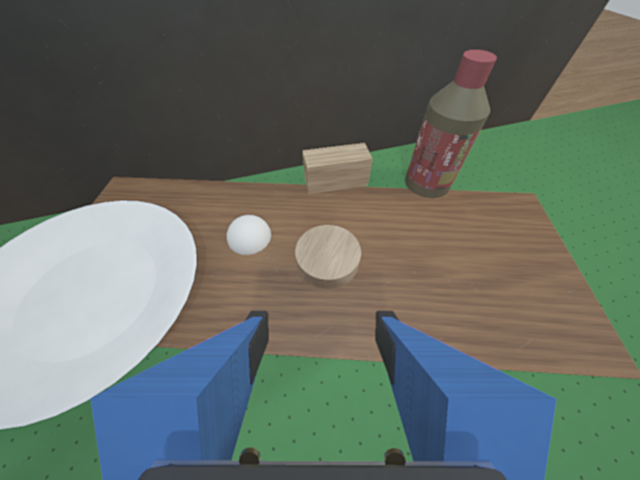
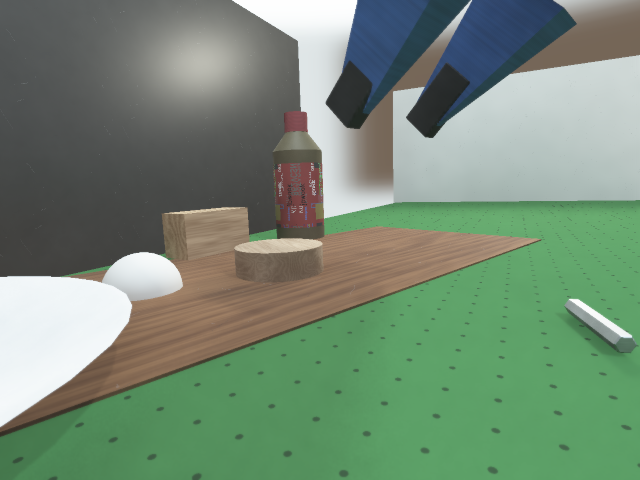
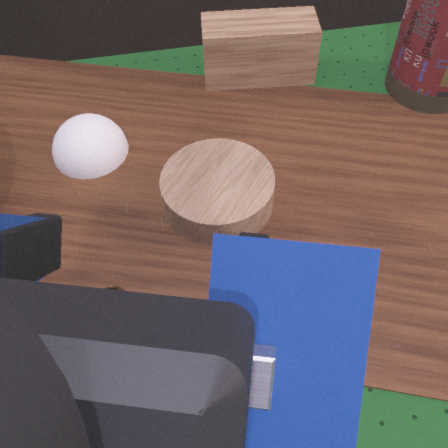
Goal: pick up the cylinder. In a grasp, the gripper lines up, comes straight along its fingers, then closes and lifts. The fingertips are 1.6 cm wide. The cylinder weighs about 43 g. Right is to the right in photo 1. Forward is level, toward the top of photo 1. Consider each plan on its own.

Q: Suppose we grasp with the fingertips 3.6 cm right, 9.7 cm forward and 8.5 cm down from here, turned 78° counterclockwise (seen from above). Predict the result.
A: It slips out as the fingers close.

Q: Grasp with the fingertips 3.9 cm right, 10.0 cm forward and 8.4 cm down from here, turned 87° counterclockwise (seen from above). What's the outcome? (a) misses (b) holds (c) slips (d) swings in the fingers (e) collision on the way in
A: c

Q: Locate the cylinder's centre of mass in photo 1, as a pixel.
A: [327, 255]

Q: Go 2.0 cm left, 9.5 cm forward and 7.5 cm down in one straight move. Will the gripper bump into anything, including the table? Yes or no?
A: Yes
